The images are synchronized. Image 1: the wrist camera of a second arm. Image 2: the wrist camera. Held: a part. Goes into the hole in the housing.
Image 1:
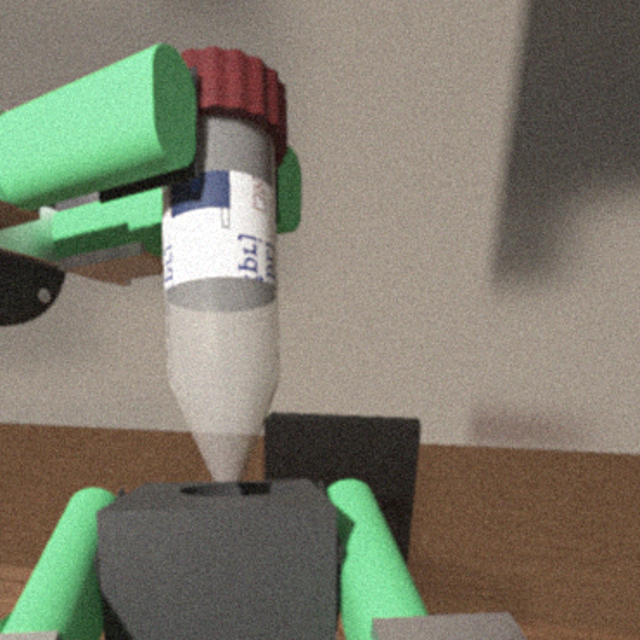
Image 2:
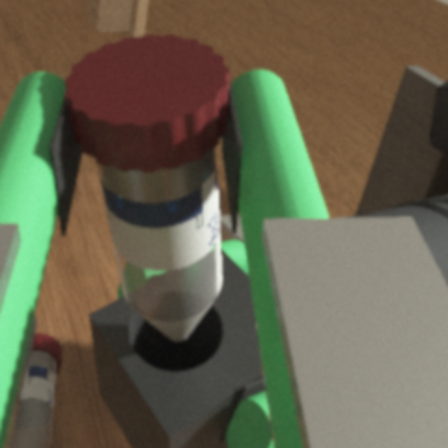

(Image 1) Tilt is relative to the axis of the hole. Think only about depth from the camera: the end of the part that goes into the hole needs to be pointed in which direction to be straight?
Away from the camera
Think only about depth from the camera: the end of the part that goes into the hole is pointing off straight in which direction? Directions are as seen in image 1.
Toward the camera
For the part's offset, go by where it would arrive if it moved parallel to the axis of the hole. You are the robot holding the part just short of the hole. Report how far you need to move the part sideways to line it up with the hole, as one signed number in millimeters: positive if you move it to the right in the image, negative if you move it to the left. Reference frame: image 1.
+2.2 mm
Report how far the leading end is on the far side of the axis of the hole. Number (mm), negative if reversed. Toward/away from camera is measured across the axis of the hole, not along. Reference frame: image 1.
0.7
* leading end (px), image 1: [228, 480]
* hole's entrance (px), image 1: [237, 488]
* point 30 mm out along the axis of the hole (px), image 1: [233, 371]
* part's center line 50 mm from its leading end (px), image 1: [221, 286]
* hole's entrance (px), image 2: [176, 328]
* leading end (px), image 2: [178, 330]
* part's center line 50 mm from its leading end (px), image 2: [164, 220]
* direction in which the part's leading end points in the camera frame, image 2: [0.06, 0.80, 0.60]
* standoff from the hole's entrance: 2.1 mm
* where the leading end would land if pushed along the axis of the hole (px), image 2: [178, 334]
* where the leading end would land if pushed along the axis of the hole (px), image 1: [228, 488]
